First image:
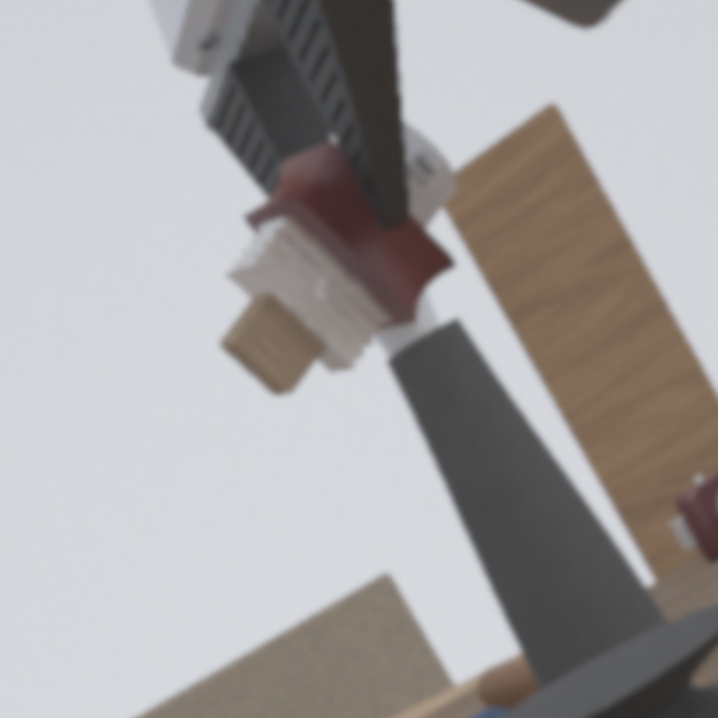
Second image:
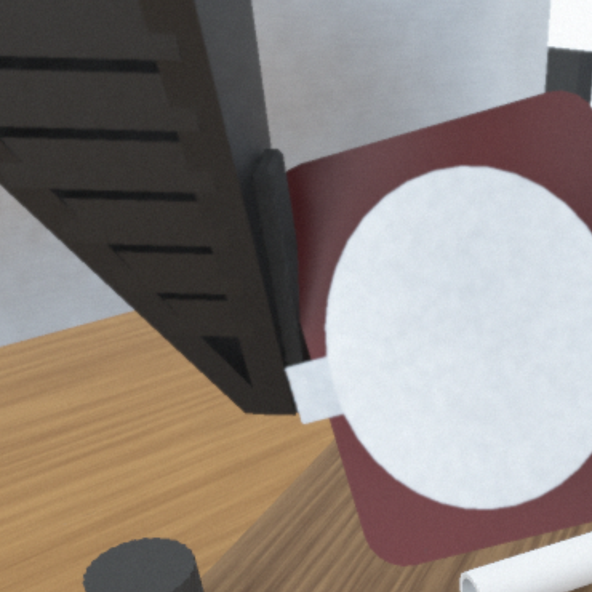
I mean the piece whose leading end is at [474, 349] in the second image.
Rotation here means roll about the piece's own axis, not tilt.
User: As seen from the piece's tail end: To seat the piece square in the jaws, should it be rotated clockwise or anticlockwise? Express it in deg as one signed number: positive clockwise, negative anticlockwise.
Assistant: 15.8
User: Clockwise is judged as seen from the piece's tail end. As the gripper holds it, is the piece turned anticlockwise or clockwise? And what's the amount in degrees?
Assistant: Anticlockwise, 15.8°
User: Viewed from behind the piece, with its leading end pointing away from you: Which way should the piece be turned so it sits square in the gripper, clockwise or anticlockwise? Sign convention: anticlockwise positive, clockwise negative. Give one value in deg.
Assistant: -15.8
